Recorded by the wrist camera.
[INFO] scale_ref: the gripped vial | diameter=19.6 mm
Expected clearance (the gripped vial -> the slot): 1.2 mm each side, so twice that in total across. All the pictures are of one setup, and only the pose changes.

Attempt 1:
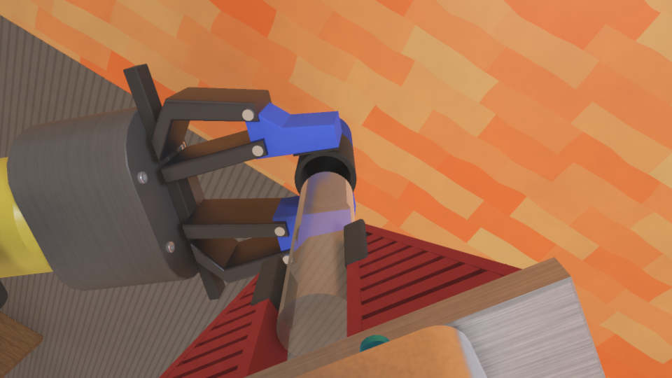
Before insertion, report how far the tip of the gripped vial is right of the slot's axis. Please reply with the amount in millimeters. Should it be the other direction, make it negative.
1
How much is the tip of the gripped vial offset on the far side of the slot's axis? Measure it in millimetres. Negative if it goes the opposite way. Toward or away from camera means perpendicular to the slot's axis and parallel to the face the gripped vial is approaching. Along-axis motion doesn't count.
-3
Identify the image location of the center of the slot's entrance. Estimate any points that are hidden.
[325, 180]
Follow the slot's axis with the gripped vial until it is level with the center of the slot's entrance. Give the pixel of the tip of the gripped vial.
[327, 173]

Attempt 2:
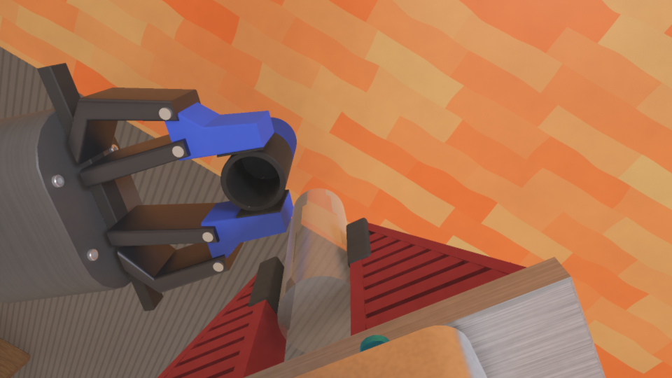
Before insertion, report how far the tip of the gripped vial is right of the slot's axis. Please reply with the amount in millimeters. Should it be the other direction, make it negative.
28
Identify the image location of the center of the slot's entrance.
[253, 182]
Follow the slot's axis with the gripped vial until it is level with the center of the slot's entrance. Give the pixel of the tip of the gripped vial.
[319, 197]

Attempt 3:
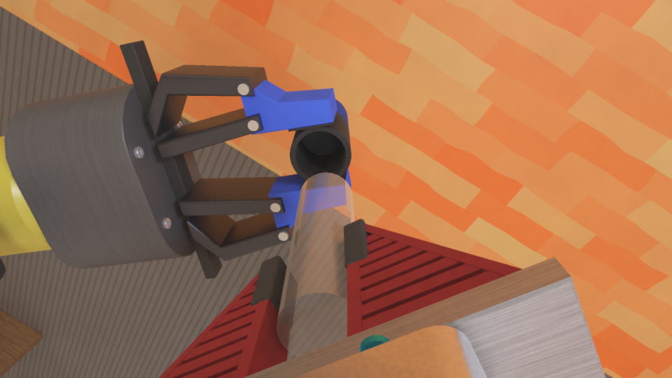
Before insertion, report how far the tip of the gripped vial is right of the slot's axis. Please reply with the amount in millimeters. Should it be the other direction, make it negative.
3
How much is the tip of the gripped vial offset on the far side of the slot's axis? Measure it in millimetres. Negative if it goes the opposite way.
6
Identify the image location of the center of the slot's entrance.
[320, 155]
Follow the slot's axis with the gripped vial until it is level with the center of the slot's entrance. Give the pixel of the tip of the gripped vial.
[327, 169]

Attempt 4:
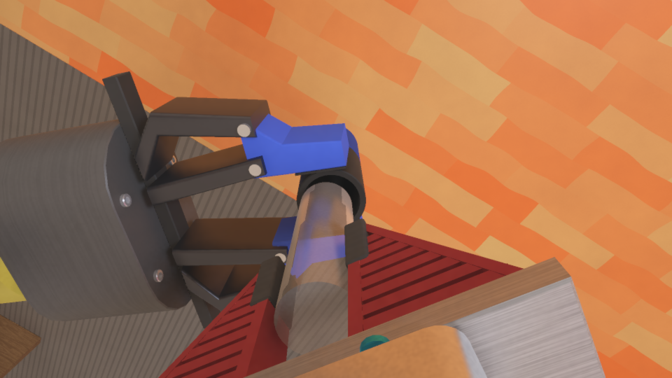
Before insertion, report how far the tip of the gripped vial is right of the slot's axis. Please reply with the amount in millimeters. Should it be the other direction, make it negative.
-2
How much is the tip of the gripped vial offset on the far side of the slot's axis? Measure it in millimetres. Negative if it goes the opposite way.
1
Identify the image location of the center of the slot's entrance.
[331, 201]
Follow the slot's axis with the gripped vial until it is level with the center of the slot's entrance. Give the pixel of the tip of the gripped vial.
[326, 204]
